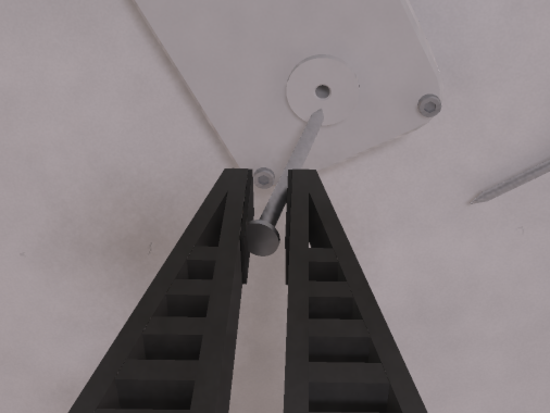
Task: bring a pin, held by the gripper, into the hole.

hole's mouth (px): [322, 92]
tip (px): [321, 109]
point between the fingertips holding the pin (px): [270, 192]
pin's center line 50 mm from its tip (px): [261, 235]
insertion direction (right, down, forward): [0.06, -0.42, 0.91]
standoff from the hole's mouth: 7.9 mm

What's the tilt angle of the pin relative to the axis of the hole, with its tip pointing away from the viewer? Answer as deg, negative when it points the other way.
-3

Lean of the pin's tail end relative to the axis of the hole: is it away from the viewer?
yes

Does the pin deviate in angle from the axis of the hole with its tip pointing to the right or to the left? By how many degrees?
right, 10 degrees

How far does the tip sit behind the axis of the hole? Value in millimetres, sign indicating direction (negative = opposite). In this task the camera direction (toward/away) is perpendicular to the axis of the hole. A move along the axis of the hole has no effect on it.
1.0

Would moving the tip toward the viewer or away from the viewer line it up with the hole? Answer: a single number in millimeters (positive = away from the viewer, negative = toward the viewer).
-1.0
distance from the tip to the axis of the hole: 1.0 mm
